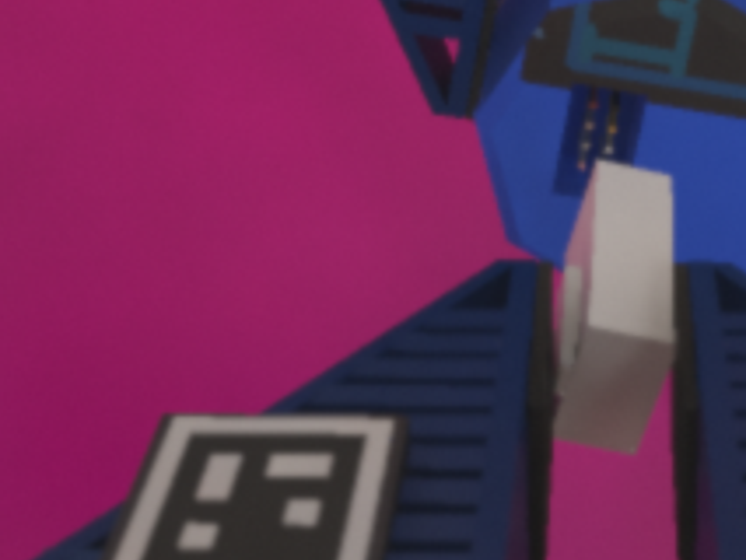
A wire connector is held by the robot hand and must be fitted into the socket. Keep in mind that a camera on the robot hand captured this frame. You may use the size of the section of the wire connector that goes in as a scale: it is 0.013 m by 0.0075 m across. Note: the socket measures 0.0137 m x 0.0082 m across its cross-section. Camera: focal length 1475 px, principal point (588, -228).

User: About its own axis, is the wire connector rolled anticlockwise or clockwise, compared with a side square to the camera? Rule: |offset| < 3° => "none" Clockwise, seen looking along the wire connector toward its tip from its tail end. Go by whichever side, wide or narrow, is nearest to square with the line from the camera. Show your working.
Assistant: Across its tip, its midline runs from (581, 206) to (653, 221)
Square to the camera, that would run from (580, 212) to (655, 215)
So it's rolled about 13° clockwise
Final answer: clockwise
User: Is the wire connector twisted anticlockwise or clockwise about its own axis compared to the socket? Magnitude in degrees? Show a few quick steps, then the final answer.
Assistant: Across its tip, its midline runs from (581, 206) to (653, 221)
Matched to the socket, that would run from (580, 208) to (654, 219)
So it's rolled about 4° clockwise
Final answer: 4° clockwise
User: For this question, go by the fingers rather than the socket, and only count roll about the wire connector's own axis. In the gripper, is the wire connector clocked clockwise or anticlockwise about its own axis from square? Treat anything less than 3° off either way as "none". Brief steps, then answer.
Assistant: Across its tip, its midline runs from (581, 206) to (653, 221)
Square in the fingers, that would run from (580, 213) to (655, 214)
So it's rolled about 15° clockwise
Final answer: clockwise
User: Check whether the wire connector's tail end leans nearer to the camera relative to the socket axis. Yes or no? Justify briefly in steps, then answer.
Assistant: Tip at (617, 214)
20 mm back along its center line: (612, 377)
If it were straight, that would be at (617, 342)
The difference has a component of 37.4 px further from the camera
At about 9.72 px/mm, that's 37.4 / 9.72 = 3.8 mm
Its tail end leans asin(3.8 / 20) = 11° that way, so its tip points nearer to the camera
Final answer: no
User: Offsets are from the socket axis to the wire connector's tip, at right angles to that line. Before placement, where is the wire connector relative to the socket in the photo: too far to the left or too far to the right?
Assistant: It's too far to the right.
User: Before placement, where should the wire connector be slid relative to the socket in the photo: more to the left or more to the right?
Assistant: It should be slid more to the left.
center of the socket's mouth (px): (598, 145)
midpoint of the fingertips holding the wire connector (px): (612, 343)
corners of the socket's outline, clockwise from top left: (572, 82), (647, 95), (624, 205), (551, 193)
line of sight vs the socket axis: 30°
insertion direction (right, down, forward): [0.02, -0.27, 0.96]
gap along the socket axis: 12.9 mm
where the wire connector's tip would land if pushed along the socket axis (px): (617, 147)
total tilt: 11°
